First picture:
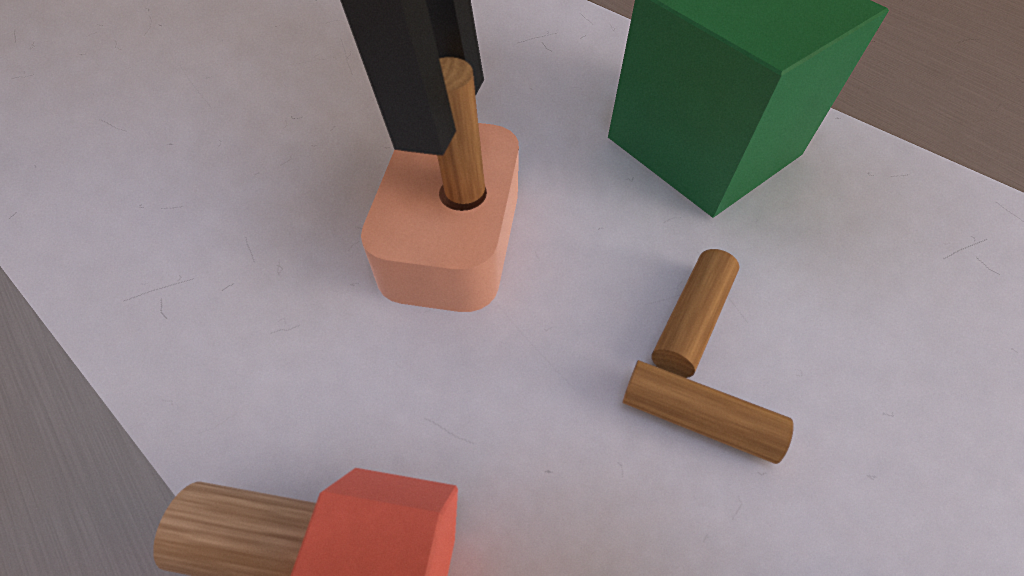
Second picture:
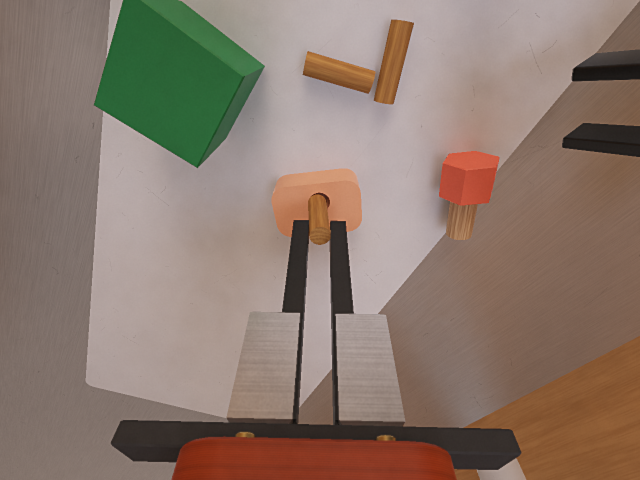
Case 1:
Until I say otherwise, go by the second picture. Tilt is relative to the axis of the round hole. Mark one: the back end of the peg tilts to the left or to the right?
right
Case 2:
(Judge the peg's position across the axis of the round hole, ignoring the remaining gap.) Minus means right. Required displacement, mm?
-1.3 mm
